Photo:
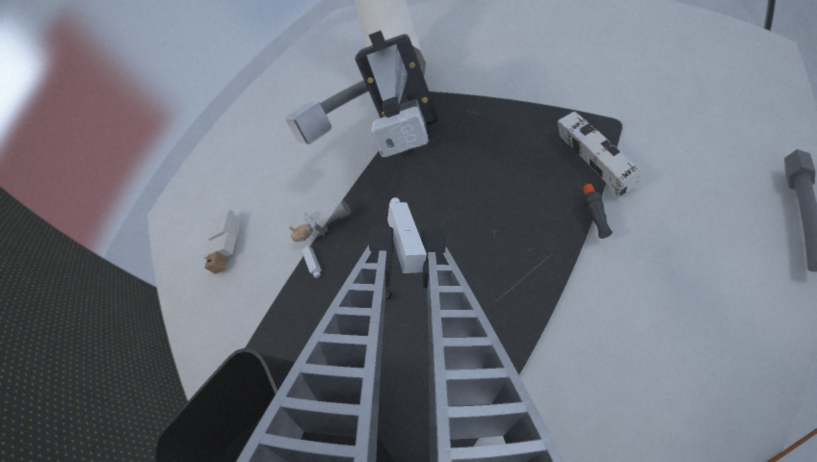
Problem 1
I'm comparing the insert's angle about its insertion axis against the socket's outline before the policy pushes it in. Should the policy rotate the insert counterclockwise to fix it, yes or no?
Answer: Yes.
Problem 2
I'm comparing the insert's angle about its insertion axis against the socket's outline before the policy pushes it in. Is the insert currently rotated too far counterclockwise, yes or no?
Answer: No.
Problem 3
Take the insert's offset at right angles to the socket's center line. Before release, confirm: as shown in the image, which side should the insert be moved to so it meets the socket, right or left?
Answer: Left
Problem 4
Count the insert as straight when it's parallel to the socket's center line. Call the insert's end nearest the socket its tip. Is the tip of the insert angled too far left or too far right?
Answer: Too far left
